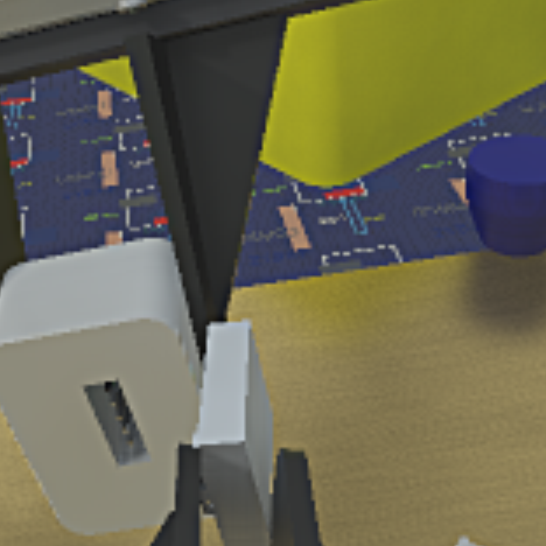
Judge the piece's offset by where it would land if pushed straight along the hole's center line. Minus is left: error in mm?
17.5 mm
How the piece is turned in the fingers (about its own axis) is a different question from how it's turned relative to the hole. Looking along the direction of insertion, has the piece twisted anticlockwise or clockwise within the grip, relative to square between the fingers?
anticlockwise
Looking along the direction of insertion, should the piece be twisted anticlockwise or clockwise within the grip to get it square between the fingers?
clockwise
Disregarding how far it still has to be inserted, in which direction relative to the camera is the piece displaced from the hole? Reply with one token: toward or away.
toward
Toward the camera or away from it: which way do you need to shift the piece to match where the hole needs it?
Away
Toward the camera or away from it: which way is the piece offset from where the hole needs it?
Toward
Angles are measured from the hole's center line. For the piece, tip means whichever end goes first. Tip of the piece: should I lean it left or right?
Left.
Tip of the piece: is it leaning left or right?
Right.
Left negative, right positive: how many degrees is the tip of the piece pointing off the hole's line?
3°
